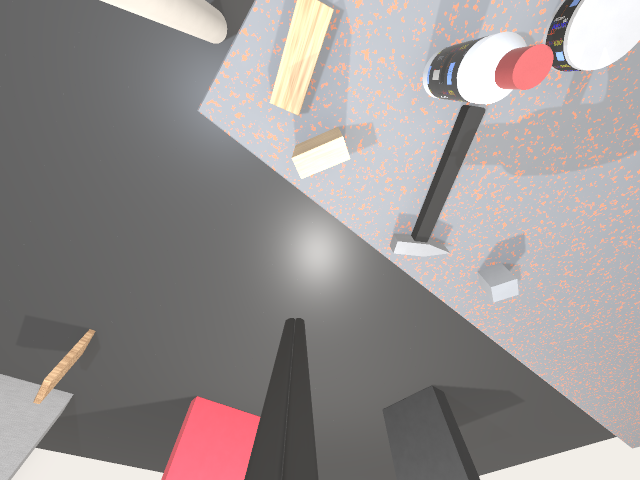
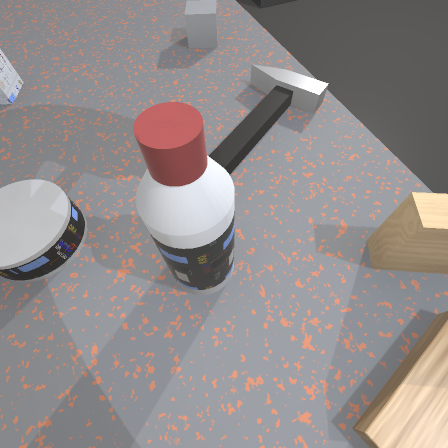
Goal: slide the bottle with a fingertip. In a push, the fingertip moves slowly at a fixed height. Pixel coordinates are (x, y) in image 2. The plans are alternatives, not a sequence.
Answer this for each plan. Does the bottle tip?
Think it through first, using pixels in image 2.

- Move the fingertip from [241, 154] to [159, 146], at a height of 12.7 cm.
Center of mass: [194, 229]
The push is 12.7 cm up, and the edge of the base is 2.7 cm past the center of mass.
Tipping takes table friction over about 0.2, and most tables have more.
Answer: Yes.

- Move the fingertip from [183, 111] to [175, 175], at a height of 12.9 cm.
Center of mass: [194, 229]
The push is 12.9 cm up, and the edge of the base is 2.7 cm past the center of mass.
Tipping takes table friction over about 0.2, and most tables have more.
Answer: Yes.
